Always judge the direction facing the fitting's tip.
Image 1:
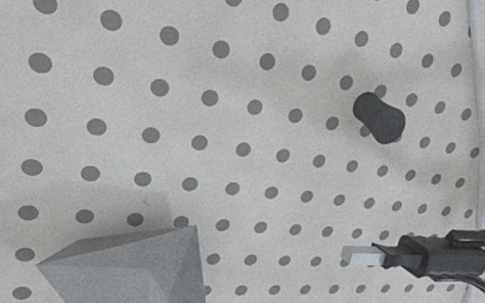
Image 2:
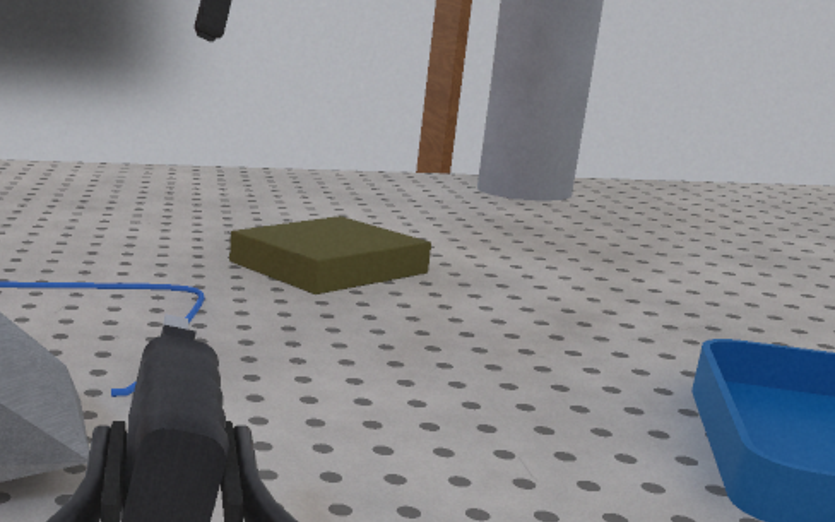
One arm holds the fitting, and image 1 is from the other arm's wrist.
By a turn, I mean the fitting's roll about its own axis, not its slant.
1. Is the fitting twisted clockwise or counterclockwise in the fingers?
Counterclockwise
